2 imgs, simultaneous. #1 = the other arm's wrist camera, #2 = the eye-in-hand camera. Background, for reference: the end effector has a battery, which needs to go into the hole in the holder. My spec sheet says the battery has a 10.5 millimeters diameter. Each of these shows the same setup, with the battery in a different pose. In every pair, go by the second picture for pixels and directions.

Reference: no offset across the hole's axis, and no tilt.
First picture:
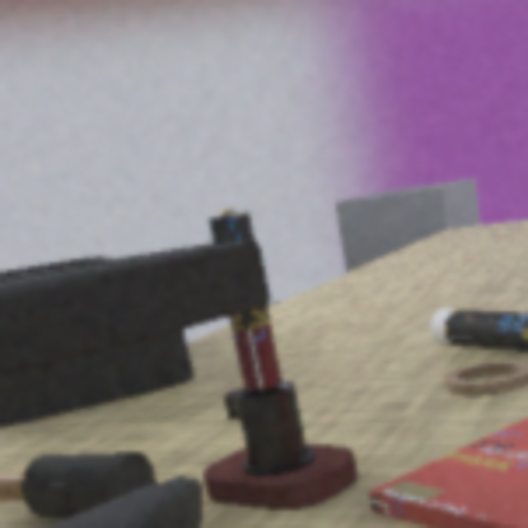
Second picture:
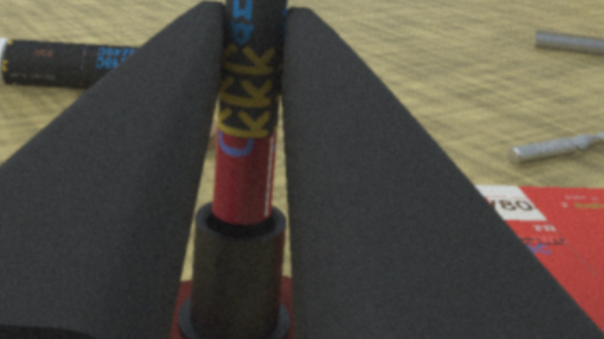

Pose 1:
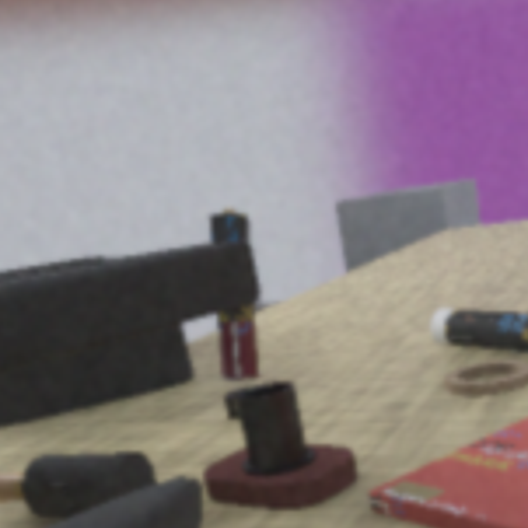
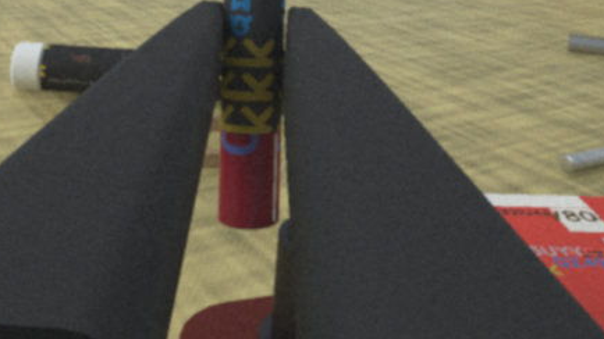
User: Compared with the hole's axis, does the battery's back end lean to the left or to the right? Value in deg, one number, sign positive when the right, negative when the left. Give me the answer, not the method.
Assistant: -3

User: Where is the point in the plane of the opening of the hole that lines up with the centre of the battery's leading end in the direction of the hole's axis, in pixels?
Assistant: (247, 229)
